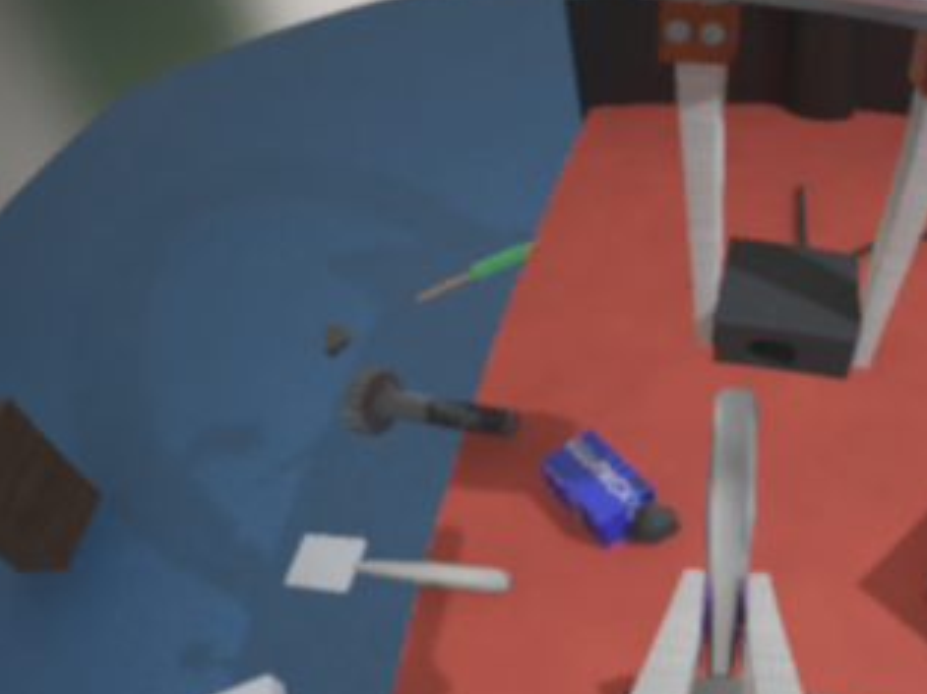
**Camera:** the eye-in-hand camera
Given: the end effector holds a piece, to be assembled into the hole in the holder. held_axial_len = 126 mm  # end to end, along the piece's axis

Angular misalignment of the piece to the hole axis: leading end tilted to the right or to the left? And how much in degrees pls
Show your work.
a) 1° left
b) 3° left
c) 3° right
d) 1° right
Leading end at [737, 391]
50 mm back along its center line: [728, 540]
If it were straight, that would be at [716, 542]
The difference has a component of 11.5 px to the right
At about 4.11 px/mm, that's 11.5 / 4.11 = 2.8 mm
Its rear end leans asin(2.8 / 50) = 3° that way, so its leading end points to the left
Final answer: b
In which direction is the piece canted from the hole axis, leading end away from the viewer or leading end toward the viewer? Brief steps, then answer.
Leading end at [737, 391]
50 mm back along its center line: [728, 540]
If it were straight, that would be at [716, 542]
The difference has a component of 3.2 px toward the viewer
At about 2.09 px/mm, that's 3.2 / 2.09 = 1.5 mm
Its rear end leans asin(1.5 / 50) = 2° that way, so its leading end points away from the viewer
Final answer: Away
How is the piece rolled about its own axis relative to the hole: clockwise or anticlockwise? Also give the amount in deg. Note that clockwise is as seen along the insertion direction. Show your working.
Across its leading end, its midline runs from [723, 391] to [750, 392]
Matched to the hole, that would run from [723, 390] to [750, 392]
So it's rolled about 2° anticlockwise
Final answer: Anticlockwise, 2°
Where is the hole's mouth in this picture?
[771, 353]
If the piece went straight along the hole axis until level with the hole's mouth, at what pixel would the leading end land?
[744, 339]
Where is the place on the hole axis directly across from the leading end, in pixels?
[765, 406]
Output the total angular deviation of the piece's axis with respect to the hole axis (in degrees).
4°
